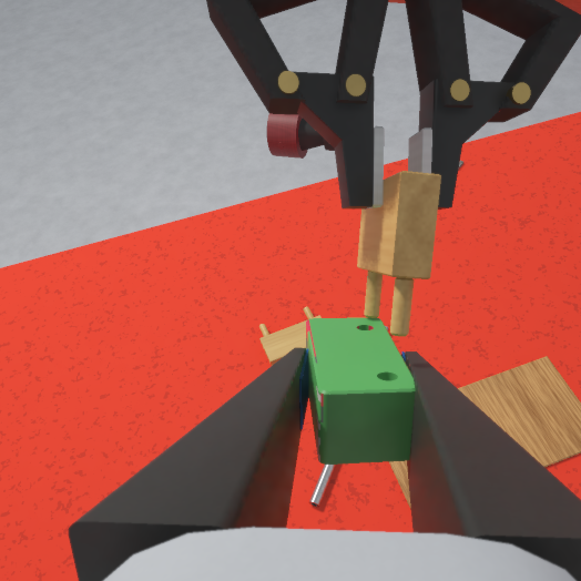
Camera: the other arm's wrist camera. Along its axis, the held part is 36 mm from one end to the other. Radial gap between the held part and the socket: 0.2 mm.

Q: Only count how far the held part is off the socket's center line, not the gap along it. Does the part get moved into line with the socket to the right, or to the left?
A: left

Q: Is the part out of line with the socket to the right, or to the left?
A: right

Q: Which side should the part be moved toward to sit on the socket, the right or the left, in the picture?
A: left

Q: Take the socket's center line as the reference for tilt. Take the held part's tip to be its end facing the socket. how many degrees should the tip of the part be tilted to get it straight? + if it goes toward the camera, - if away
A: -12°

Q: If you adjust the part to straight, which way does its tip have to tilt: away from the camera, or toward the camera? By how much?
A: Away from the camera, 12 degrees

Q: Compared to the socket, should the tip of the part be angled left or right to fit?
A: Right.

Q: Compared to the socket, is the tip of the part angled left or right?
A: Left.

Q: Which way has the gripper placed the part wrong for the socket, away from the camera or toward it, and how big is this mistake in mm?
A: Away from the camera, 9 mm.

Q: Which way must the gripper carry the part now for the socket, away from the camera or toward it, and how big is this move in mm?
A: Toward the camera, 9 mm.
